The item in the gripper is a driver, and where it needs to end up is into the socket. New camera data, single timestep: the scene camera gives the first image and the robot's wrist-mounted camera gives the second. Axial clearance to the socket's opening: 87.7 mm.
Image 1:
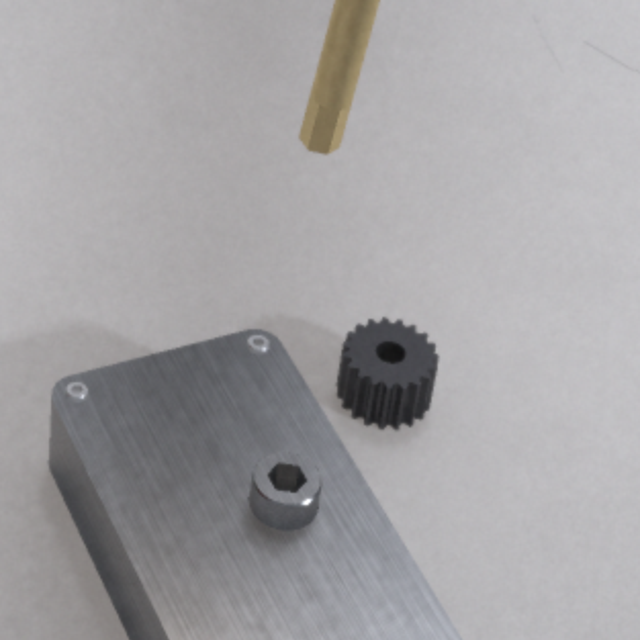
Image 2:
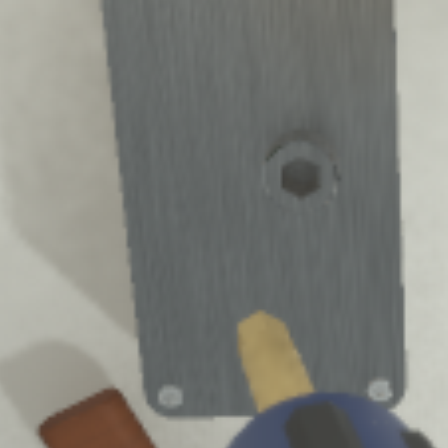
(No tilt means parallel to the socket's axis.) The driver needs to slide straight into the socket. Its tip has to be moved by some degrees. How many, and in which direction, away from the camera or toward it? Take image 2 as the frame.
7.3 degrees, toward the camera.
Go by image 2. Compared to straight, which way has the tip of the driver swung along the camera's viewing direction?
Away from the camera
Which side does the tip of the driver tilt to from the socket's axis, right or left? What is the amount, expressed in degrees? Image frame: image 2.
left, 9.0 deg
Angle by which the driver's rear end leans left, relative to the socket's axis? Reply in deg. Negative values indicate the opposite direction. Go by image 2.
-9.0
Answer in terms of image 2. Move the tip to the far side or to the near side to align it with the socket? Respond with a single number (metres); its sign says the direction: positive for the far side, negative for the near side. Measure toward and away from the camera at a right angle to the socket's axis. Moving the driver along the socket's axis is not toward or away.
0.0029
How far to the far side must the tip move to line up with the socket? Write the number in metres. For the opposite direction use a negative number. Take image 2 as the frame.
0.0029
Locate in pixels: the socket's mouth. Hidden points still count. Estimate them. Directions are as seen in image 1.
(287, 477)
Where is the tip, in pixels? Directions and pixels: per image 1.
(318, 144)
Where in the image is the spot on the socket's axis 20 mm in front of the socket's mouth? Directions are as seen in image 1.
(296, 410)
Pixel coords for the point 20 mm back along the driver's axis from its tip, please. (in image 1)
(343, 50)
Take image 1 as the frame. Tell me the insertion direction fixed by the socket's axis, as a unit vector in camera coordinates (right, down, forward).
[-0.03, 0.80, 0.59]
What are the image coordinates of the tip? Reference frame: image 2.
(260, 335)
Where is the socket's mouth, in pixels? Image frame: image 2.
(300, 177)
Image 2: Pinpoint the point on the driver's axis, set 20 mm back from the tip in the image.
(277, 377)
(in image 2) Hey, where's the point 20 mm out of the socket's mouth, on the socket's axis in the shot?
(295, 210)
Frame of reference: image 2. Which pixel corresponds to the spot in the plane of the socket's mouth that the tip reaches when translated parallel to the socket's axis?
(292, 161)
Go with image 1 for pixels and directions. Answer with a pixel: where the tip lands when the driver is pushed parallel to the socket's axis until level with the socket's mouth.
(274, 467)
